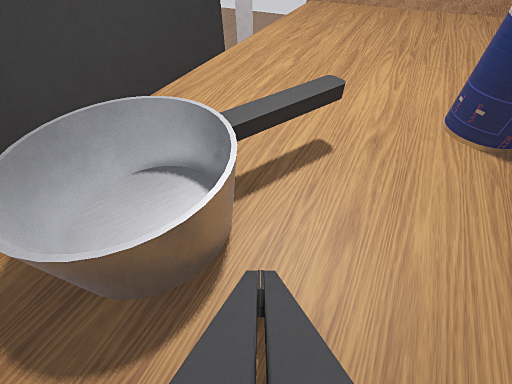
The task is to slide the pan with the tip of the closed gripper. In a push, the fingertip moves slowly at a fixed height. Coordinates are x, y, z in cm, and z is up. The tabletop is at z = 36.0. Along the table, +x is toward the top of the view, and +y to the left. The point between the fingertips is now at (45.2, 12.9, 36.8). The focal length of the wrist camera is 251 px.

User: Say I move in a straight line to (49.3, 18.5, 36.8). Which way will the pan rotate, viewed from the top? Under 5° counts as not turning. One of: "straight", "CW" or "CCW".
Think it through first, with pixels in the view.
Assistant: The push goes from (260, 281) to (183, 228).
In the view, it goes mostly left.
The center of mass is at (152, 193). Projected to the push's height, it's at (159, 208).
The push's line passes through the center of mass.
Pushing left, through the center of mass, slides it with almost no turn.
Answer: straight
